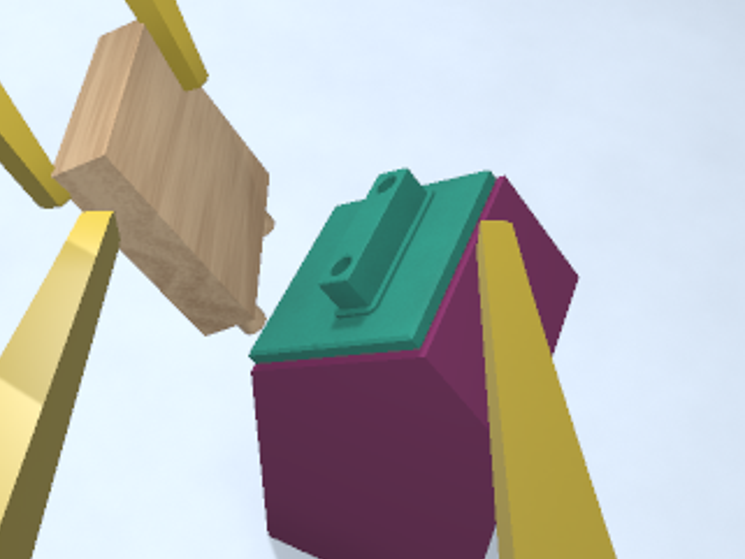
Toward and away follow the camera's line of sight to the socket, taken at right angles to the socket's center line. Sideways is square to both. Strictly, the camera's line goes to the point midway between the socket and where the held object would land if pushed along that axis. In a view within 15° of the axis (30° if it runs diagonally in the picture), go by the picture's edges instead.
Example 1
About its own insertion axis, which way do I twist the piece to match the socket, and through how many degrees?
Clockwise, through 22.9 degrees.
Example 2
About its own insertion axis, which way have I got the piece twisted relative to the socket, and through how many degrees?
Counterclockwise, through 22.9 degrees.
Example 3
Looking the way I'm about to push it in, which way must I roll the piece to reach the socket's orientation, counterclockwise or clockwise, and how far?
Clockwise, 22.9°.
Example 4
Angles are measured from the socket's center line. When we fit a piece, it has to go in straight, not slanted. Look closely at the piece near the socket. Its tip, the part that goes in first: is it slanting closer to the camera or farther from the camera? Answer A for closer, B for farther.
B
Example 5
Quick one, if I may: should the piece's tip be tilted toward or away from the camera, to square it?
Toward
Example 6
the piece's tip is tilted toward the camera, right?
no
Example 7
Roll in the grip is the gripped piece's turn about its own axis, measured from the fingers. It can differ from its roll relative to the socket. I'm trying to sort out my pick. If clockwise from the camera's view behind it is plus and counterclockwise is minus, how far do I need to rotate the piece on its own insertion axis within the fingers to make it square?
24.9°
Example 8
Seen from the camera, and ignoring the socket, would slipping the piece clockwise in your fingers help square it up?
Yes
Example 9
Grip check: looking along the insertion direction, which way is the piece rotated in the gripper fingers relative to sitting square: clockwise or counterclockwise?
Counterclockwise
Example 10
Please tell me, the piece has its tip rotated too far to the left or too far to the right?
Too far to the left.
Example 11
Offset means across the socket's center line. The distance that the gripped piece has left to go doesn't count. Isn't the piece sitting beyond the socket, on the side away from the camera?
No
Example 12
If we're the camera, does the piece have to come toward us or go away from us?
away from us
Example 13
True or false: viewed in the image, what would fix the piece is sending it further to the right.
True
